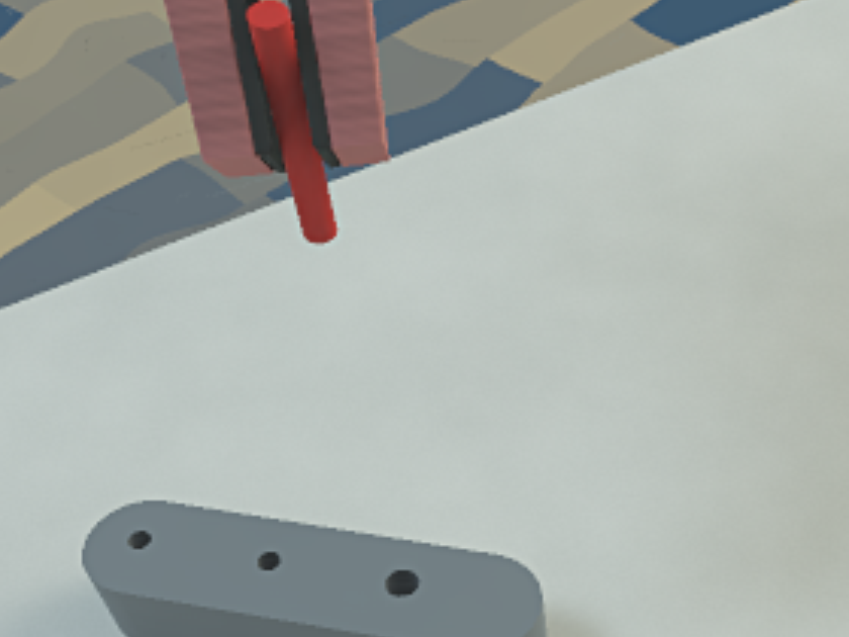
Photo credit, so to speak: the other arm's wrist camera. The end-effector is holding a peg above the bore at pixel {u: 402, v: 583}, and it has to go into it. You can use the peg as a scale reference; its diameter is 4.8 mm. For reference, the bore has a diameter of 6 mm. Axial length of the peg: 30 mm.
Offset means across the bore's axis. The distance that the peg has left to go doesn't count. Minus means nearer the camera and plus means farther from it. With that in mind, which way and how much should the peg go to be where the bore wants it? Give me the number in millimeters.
-10.5 mm
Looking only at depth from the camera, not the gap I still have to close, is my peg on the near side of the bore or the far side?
It's on the far side.
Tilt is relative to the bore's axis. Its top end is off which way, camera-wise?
Toward the camera.
